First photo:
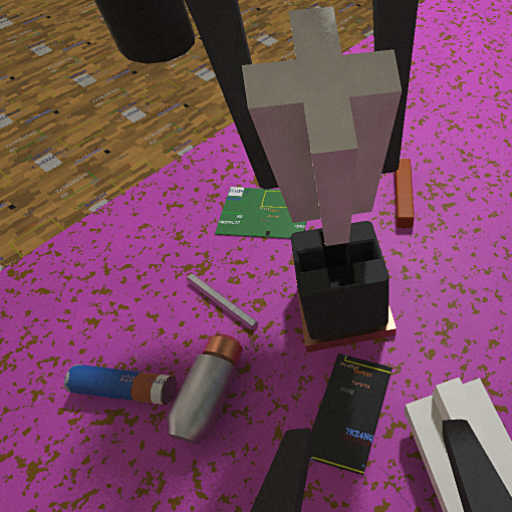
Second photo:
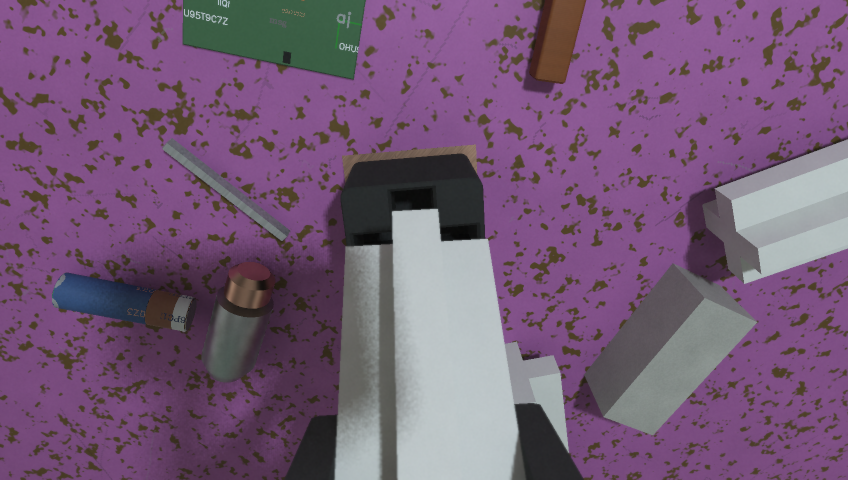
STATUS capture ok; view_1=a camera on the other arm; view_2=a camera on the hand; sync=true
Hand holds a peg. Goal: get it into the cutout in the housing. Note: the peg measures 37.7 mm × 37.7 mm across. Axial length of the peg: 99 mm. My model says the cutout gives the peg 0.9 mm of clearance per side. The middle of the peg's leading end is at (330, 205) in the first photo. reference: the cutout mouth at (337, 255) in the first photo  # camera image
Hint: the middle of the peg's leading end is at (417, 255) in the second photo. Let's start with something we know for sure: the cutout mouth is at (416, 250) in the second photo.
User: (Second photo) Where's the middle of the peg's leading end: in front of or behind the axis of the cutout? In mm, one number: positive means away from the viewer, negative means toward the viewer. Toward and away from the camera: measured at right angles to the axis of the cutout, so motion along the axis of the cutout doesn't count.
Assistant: -8.3
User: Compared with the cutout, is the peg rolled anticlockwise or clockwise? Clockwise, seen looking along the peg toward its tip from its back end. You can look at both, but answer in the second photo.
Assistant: Clockwise
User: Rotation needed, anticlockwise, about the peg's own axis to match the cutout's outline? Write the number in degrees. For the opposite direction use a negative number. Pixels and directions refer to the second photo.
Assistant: 2
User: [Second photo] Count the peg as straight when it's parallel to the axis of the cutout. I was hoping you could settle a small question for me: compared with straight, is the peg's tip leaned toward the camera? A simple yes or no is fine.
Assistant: Yes
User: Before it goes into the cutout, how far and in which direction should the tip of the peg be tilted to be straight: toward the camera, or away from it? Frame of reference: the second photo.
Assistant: 32° away from the camera
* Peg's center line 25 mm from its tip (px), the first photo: (329, 187)
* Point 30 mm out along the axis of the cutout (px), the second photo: (419, 290)
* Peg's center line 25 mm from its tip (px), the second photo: (422, 338)
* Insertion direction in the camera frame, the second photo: [-0.03, -0.34, 0.94]
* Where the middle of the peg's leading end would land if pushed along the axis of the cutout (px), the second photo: (415, 225)
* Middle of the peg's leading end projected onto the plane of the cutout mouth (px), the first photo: (335, 243)
